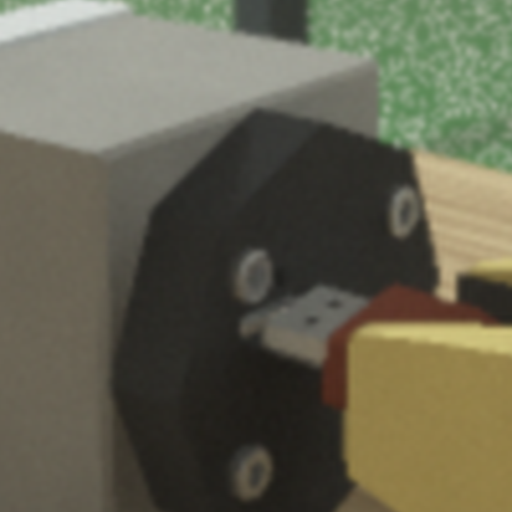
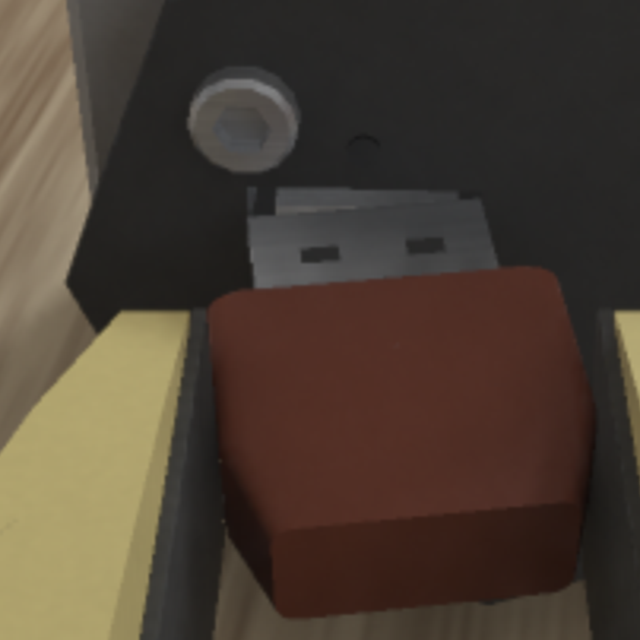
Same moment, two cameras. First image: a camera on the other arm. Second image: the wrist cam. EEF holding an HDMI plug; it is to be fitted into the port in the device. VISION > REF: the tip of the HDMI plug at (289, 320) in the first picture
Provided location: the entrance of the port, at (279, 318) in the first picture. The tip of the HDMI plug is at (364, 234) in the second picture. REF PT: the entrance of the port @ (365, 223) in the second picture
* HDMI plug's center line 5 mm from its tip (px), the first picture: (326, 331)
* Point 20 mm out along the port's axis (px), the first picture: (419, 358)
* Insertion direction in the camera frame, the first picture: [-0.79, -0.21, 0.58]
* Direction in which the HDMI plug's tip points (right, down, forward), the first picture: [-0.88, -0.26, 0.40]
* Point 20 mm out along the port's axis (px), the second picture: (344, 431)
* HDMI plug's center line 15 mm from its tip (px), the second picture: (397, 406)
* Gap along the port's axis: 1.4 mm
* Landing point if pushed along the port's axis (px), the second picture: (365, 222)
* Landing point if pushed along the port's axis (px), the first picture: (280, 317)
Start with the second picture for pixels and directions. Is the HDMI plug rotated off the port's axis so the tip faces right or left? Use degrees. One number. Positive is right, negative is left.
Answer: -10
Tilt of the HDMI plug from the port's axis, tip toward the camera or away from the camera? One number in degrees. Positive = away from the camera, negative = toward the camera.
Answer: -5
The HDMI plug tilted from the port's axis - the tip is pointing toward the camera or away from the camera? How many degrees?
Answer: 5° toward
